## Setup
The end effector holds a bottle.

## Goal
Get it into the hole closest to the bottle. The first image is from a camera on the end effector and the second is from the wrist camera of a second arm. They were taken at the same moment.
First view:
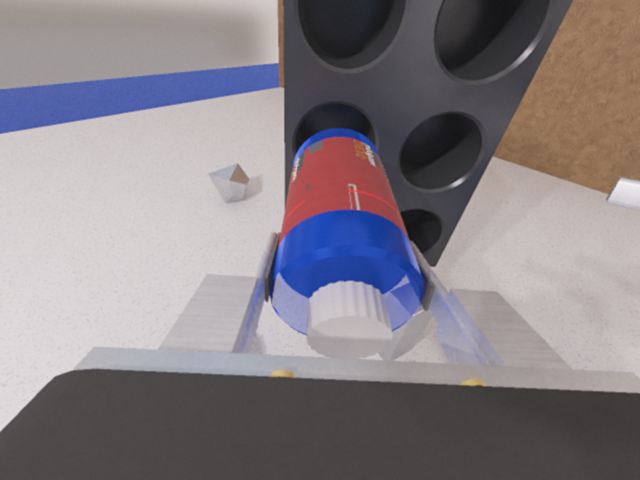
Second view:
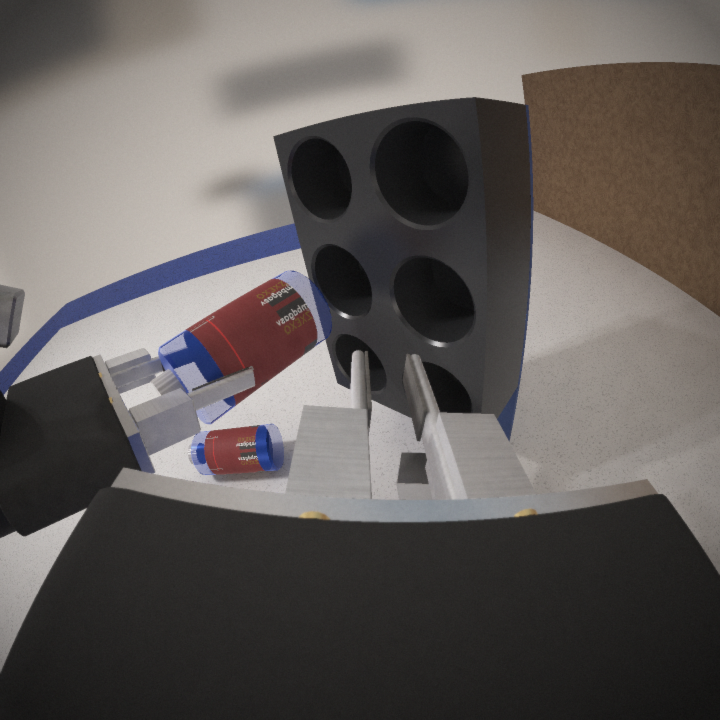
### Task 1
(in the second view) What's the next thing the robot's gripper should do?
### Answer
It's lined up and straight, so guide it straight in.
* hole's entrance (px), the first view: (335, 147)
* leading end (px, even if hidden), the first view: (336, 171)
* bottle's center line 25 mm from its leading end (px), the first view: (338, 193)
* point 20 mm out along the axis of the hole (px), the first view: (336, 160)
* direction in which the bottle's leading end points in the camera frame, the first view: [0.01, -0.66, 0.75]
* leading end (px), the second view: (305, 305)
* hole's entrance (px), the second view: (339, 283)
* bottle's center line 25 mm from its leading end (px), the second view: (276, 323)
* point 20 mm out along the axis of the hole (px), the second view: (319, 295)
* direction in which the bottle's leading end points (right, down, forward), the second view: [0.65, -0.53, 0.54]
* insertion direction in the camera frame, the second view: [0.65, -0.53, 0.54]
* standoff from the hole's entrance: 32.6 mm
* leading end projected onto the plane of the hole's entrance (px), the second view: (340, 283)
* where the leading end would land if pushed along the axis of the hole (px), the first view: (335, 148)

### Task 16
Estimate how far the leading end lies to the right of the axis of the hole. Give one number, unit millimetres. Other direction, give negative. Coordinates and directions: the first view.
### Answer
-0.1
